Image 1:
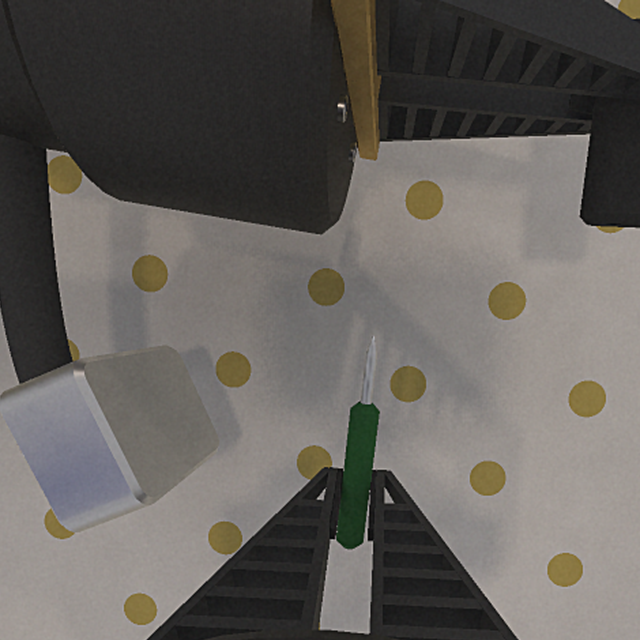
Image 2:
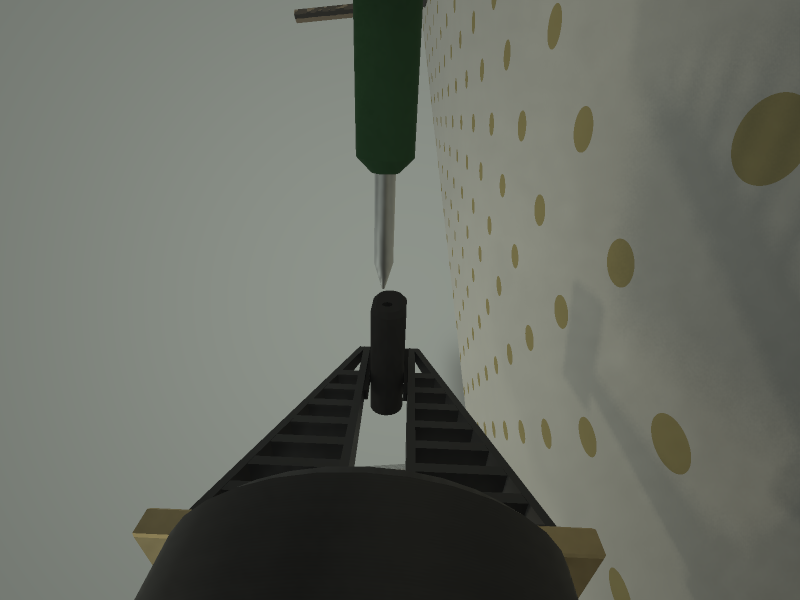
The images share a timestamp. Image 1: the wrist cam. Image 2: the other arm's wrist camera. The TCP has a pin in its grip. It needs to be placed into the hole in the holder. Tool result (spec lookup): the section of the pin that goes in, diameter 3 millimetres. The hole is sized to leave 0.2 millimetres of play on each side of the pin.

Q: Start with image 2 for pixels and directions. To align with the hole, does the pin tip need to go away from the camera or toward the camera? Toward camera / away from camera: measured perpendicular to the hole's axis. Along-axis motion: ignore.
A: Away
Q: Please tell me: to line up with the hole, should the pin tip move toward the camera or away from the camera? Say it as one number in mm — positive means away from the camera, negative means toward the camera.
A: 57.6
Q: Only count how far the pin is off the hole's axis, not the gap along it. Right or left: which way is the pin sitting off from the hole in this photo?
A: left
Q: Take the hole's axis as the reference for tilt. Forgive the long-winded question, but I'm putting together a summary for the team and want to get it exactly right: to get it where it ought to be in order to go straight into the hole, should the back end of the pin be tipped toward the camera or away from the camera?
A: Away
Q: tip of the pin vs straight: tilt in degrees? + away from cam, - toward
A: +4°
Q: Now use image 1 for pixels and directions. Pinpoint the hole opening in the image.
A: [614, 224]
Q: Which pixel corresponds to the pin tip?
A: [373, 335]
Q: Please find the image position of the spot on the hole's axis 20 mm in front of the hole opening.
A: [602, 307]
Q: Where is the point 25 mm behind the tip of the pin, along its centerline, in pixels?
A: [363, 426]
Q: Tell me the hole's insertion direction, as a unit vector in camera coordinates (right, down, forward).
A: [0.04, -0.97, -0.23]
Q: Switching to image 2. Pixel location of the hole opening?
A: [387, 304]
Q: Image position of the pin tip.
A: [383, 288]
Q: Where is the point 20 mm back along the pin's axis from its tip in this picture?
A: [385, 159]
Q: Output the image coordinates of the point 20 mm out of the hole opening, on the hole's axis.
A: [388, 247]
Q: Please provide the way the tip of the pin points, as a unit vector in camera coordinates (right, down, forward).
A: [-0.04, 0.88, 0.48]
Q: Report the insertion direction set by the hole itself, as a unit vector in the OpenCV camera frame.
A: [-0.04, 0.91, 0.41]
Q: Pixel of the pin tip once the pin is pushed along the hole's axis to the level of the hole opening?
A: [380, 427]
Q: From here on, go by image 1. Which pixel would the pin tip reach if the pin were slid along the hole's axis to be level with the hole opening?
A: [378, 216]
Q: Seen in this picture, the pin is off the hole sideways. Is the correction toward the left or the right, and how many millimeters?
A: Toward the right, 56.9 mm
